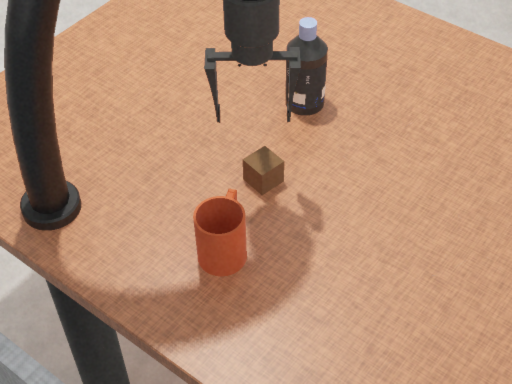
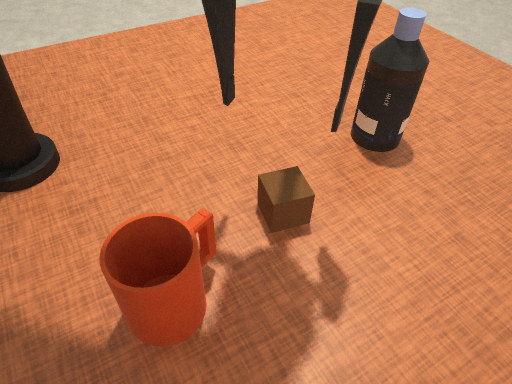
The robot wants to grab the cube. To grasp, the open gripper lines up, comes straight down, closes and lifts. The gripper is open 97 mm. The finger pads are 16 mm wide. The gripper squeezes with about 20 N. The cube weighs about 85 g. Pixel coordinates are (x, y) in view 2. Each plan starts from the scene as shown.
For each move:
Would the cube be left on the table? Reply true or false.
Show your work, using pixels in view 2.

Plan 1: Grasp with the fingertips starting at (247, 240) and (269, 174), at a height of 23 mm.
Way in: clear.
The fingers overlap it by 23 mm from their tips.
They meet a corner or a slope.
That's too steep for friction to hold.
Answer: true

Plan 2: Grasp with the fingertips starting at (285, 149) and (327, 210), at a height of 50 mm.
Way in: clear.
Between the pads: nothing. They close 4 mm short of it.
Answer: true
